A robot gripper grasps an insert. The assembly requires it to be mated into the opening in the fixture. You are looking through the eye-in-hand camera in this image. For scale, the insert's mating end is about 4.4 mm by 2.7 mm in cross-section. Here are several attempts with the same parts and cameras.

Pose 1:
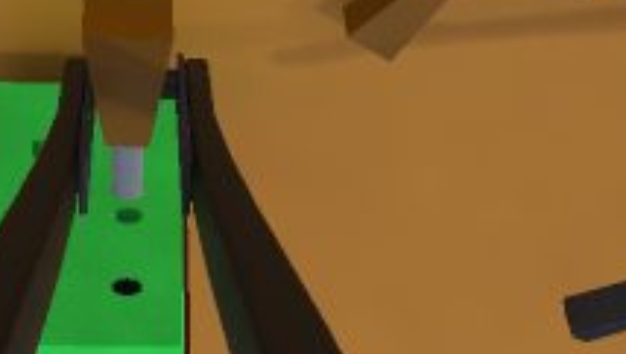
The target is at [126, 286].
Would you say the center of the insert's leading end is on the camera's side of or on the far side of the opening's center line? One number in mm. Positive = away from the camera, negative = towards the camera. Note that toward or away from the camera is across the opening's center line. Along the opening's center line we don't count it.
0
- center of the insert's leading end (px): [127, 193]
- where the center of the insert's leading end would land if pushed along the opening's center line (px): [126, 286]
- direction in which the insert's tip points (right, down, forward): [-0.02, 0.71, 0.70]

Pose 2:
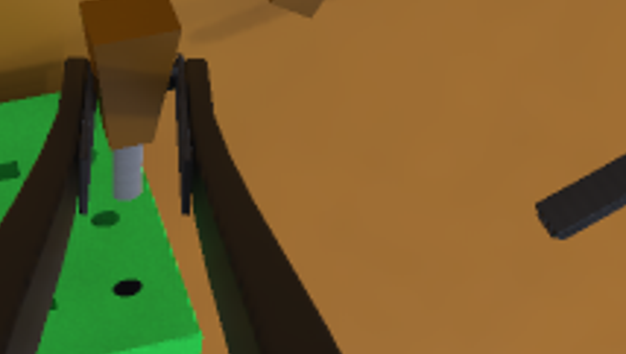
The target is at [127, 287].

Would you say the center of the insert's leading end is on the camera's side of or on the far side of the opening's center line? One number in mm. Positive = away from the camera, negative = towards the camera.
0
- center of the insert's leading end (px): [126, 193]
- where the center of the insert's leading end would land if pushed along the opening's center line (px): [126, 287]
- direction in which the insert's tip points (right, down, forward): [-0.03, 0.72, 0.70]

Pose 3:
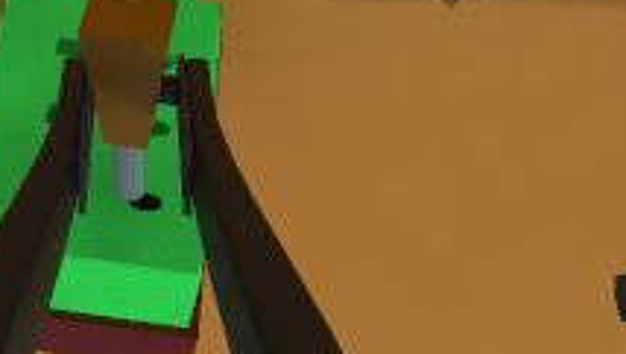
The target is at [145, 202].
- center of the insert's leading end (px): [127, 193]
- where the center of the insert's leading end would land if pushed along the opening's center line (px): [126, 200]
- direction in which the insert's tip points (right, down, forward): [-0.02, 0.71, 0.70]

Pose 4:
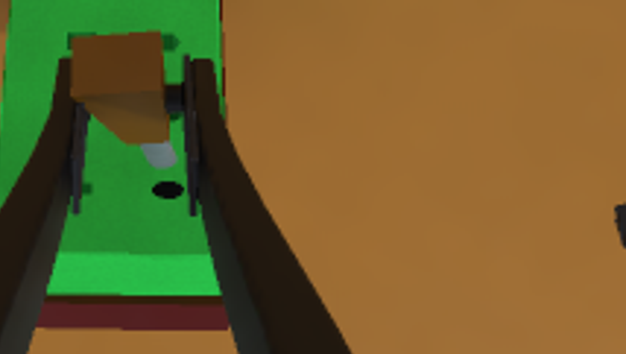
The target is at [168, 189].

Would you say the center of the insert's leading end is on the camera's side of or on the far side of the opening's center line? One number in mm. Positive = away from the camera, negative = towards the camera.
-1
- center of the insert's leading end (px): [163, 160]
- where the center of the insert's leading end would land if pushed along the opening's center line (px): [161, 193]
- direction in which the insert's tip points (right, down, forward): [0.16, 0.44, 0.88]

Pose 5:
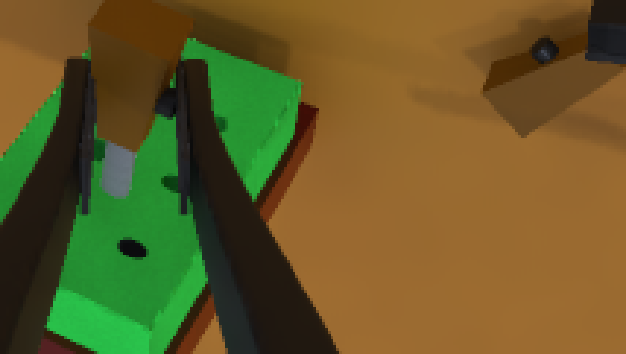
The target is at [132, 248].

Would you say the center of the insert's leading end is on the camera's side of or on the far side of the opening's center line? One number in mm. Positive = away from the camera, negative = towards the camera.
2
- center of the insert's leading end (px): [114, 189]
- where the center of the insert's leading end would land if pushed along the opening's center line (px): [115, 236]
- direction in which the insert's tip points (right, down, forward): [-0.12, 0.68, 0.72]

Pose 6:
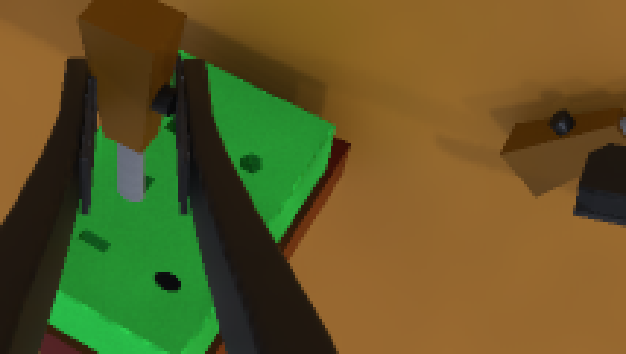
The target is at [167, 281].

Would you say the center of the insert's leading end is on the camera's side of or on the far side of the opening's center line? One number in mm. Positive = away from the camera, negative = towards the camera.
-2
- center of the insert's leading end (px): [130, 193]
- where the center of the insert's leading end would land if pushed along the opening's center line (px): [128, 289]
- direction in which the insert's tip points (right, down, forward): [-0.02, 0.71, 0.70]
